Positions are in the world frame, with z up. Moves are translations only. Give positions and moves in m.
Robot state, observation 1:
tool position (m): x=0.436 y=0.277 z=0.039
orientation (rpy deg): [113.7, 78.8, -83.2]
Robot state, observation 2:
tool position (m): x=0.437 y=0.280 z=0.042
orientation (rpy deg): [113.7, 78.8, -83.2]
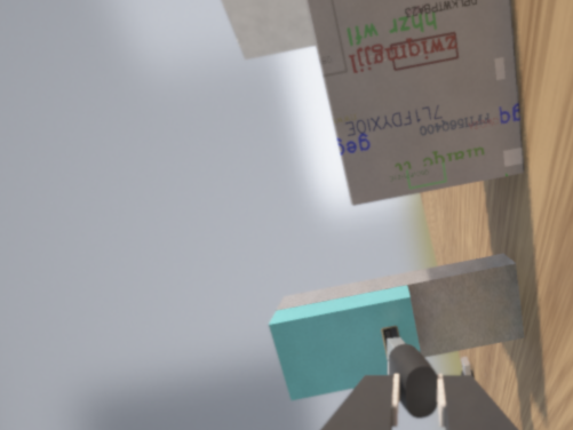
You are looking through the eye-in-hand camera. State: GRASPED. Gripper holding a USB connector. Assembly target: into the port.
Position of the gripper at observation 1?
x=0.436 y=0.277 z=0.039

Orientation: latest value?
[113.7, 78.8, -83.2]
